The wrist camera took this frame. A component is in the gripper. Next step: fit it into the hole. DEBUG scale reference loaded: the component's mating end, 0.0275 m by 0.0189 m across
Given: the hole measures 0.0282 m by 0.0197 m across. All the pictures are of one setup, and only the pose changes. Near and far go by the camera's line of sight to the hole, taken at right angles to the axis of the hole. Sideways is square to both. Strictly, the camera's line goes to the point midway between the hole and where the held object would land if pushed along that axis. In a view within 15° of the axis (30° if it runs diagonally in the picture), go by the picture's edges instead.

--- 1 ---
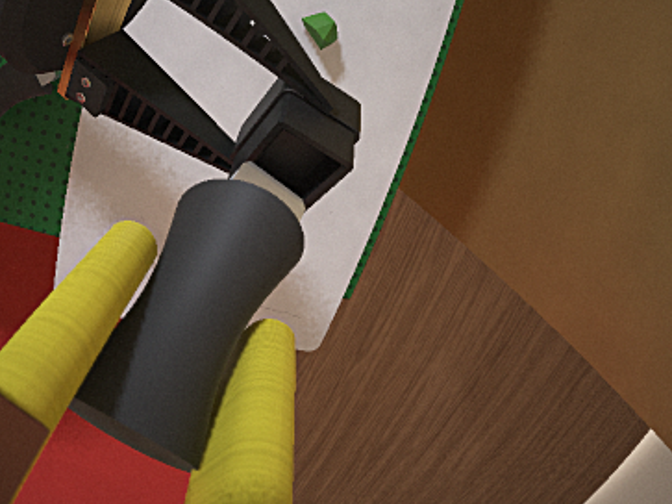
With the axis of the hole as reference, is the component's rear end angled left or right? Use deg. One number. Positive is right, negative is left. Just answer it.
-11
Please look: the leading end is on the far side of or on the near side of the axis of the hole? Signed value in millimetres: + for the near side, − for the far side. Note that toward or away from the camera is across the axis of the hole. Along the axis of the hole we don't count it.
2.3
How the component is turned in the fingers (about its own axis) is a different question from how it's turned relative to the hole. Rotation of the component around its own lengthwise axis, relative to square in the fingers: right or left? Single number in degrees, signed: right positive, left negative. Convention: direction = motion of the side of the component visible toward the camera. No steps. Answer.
-1
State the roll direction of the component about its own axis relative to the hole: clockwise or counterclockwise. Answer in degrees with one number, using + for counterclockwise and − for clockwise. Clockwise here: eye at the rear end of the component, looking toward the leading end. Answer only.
1
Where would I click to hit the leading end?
(255, 201)
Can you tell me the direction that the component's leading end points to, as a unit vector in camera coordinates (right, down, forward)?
[0.40, -0.67, 0.62]

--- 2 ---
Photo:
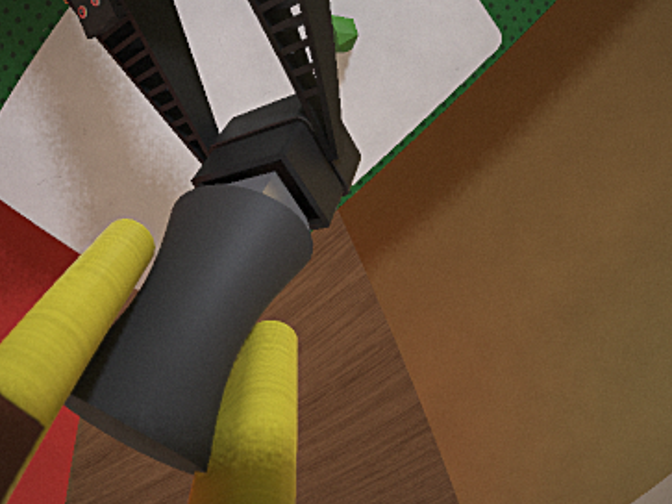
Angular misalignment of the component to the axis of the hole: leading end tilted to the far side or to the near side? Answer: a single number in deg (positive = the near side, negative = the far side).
-1
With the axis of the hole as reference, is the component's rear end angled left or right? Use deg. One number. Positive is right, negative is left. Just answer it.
0
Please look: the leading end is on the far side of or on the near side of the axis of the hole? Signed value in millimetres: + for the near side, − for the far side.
-0.3
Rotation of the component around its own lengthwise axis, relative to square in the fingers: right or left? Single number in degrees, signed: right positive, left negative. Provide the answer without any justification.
24
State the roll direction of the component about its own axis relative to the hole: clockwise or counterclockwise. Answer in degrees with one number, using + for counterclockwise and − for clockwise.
0
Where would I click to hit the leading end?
(256, 203)
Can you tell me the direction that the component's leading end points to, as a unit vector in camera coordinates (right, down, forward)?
[0.40, -0.66, 0.63]

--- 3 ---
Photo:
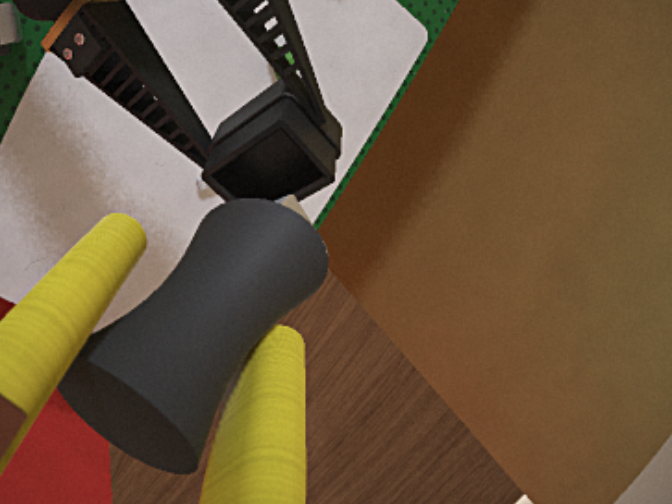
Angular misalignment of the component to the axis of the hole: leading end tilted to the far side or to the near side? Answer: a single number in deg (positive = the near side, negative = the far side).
-4
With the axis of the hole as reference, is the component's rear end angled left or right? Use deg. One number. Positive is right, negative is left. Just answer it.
-19
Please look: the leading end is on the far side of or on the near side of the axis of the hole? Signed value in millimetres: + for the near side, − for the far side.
-5.9
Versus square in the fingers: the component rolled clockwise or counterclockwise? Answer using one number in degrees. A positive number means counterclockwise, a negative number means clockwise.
-16
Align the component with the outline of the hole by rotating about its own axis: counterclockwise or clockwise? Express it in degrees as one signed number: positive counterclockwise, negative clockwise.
1
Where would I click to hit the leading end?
(277, 232)
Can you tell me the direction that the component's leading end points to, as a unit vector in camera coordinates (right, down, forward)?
[0.49, -0.47, 0.74]

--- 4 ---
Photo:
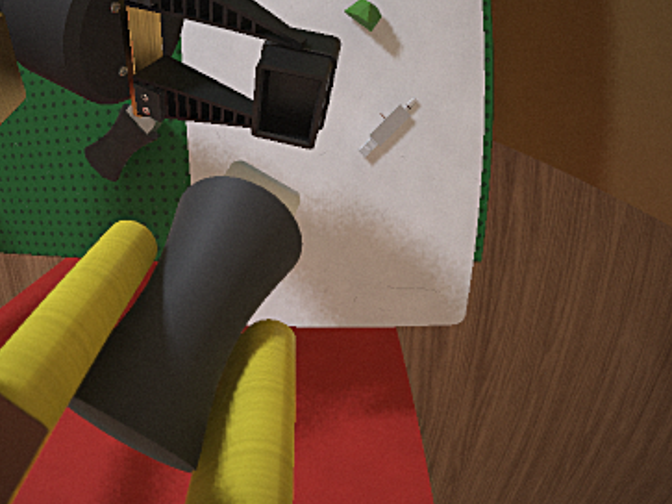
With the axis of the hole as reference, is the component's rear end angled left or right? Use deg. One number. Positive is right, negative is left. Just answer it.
-8
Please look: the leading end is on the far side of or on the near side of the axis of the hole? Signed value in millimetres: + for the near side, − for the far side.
8.5
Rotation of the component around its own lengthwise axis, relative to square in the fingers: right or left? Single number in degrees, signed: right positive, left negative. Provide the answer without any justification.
-10
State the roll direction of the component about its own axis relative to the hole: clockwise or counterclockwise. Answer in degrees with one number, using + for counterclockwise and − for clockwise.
-16
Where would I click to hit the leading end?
(255, 201)
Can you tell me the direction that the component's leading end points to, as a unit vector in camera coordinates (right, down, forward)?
[0.40, -0.67, 0.62]

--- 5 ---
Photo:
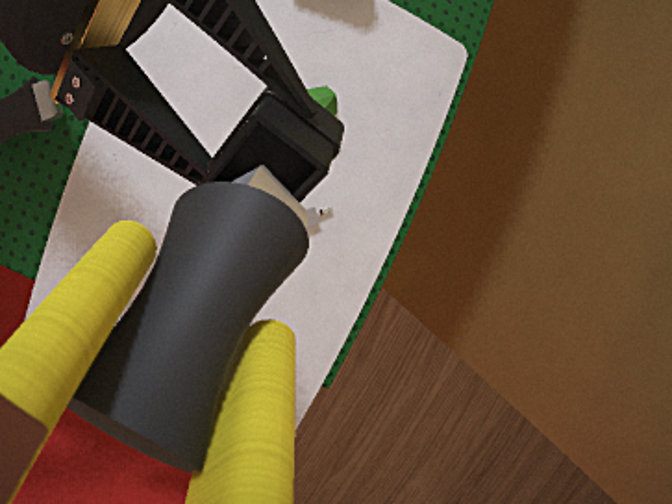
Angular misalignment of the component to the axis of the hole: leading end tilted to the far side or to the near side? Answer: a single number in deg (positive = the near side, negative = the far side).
15
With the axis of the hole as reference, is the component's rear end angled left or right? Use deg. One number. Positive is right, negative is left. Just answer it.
-2
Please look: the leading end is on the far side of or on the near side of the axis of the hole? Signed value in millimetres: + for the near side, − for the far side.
-1.7
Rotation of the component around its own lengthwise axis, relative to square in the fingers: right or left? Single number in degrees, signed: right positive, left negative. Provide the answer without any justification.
13
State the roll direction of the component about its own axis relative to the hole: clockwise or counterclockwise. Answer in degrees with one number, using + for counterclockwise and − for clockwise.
-13
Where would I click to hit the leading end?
(254, 201)
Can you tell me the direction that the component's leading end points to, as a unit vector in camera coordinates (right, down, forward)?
[0.40, -0.67, 0.62]

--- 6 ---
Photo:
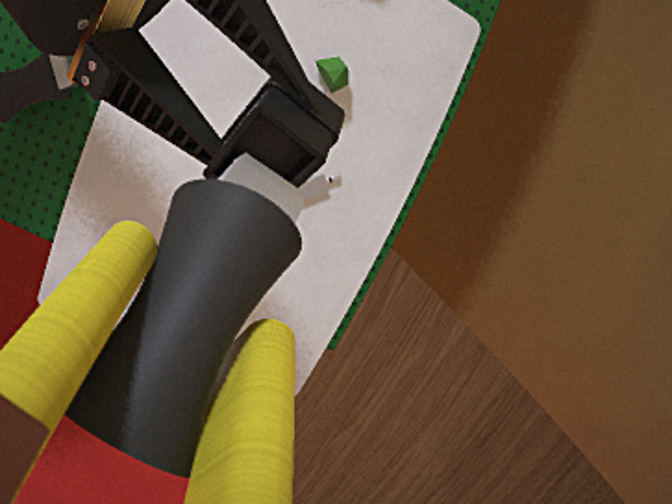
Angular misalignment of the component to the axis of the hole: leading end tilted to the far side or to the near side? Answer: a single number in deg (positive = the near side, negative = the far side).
19
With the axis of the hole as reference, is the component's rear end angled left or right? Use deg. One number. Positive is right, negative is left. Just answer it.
0
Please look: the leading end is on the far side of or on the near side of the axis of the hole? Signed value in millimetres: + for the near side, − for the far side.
7.6
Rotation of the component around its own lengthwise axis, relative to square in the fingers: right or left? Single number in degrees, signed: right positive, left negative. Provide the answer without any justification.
1
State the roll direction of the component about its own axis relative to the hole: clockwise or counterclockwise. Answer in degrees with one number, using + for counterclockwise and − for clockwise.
1
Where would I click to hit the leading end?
(254, 189)
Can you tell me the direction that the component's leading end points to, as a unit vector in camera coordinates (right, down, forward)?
[0.42, -0.77, 0.48]

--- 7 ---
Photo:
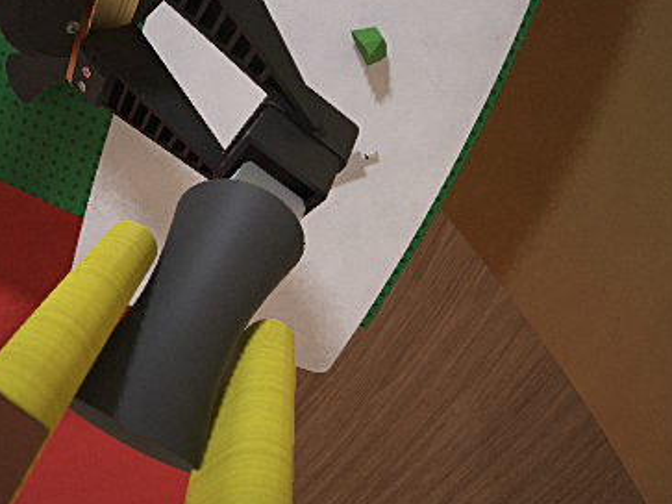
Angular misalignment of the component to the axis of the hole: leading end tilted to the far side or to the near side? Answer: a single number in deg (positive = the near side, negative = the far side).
0
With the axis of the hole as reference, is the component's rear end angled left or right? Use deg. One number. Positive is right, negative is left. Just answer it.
0
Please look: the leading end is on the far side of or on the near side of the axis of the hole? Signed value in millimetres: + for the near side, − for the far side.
0.0
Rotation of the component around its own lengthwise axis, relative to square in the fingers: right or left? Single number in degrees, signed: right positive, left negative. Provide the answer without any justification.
0
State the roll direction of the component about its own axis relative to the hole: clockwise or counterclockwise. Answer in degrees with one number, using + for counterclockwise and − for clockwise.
0
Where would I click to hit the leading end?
(255, 201)
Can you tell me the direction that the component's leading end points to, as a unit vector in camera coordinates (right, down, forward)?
[0.40, -0.67, 0.62]

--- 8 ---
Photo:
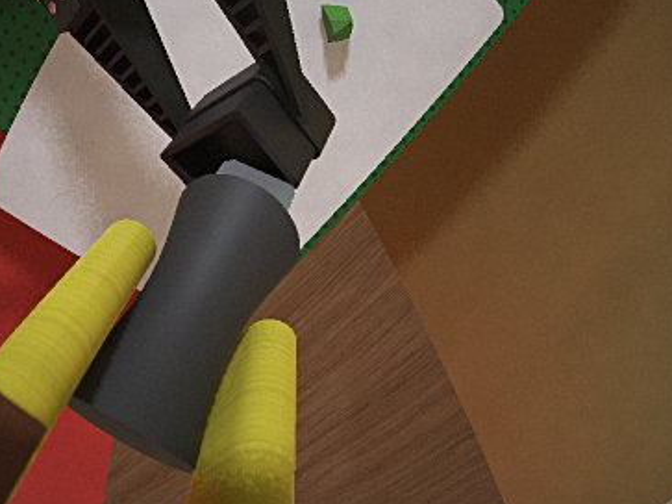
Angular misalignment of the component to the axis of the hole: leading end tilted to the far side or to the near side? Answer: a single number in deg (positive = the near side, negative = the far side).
0
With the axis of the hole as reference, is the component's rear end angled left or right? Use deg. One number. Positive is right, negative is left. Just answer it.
0
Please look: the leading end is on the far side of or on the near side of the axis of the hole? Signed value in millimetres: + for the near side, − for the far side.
-4.4
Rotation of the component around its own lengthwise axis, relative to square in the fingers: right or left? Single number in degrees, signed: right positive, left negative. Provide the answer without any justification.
-19
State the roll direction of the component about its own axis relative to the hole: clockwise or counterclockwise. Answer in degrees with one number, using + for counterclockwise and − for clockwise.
37
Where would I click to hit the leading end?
(255, 201)
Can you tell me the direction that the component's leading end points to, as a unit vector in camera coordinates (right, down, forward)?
[0.40, -0.67, 0.62]
